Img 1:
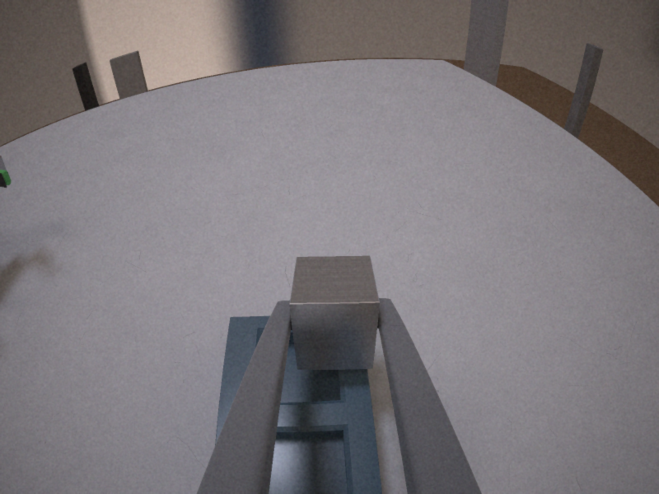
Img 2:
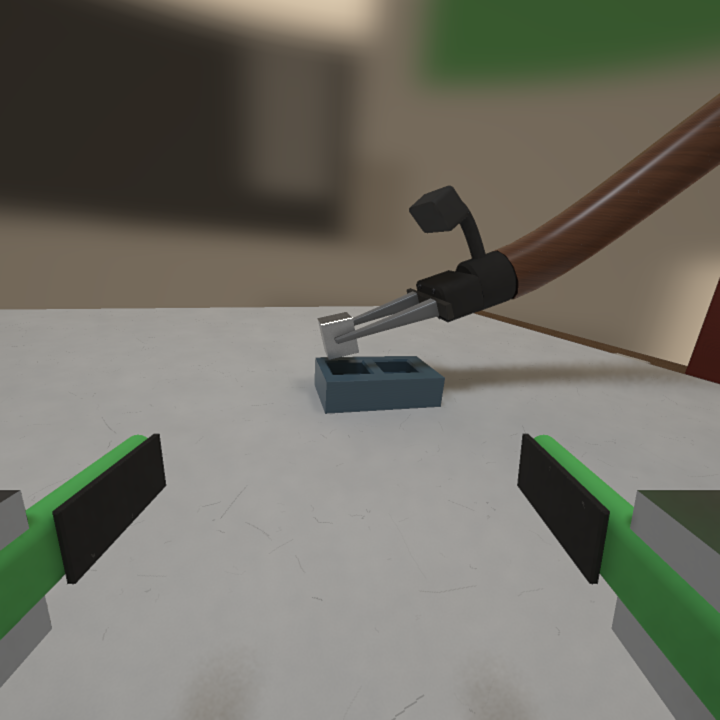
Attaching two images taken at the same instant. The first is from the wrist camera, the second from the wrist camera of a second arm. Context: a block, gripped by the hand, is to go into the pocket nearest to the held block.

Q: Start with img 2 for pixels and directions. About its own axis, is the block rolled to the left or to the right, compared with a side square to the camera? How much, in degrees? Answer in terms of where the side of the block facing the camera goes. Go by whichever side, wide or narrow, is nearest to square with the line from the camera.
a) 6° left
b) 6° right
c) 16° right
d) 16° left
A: b
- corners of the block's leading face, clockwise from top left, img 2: (324, 350), (353, 344), (359, 352), (328, 360)
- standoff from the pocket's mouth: 10.2 mm
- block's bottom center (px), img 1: (334, 343)
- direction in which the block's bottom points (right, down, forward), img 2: [0.17, 0.93, 0.33]
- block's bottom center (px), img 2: (341, 351)
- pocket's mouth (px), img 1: (298, 363)
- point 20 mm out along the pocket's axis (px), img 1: (293, 341)
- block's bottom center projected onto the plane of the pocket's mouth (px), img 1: (334, 354)
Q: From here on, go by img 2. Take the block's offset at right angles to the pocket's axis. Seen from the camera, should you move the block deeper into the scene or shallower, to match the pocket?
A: Shallower
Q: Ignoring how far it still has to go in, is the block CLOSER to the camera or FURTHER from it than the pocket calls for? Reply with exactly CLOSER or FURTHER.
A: FURTHER
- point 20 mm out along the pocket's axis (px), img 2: (349, 347)
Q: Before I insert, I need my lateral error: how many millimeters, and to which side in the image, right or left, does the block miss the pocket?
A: 7.9 mm, left
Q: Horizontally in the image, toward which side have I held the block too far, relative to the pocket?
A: The left.
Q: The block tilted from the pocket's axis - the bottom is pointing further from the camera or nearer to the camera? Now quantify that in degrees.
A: further, 2°
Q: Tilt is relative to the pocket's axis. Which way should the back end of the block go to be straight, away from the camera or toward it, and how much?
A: Away from the camera, 2 degrees.
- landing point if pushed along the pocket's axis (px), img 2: (340, 361)
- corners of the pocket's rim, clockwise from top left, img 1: (261, 331), (335, 327), (341, 398), (256, 401)
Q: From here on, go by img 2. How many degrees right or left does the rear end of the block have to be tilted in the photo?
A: 14° right.
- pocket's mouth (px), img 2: (348, 366)
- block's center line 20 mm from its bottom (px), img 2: (337, 332)
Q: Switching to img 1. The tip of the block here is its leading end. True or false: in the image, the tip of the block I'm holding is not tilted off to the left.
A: False
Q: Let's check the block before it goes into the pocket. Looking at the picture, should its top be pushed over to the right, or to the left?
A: Left
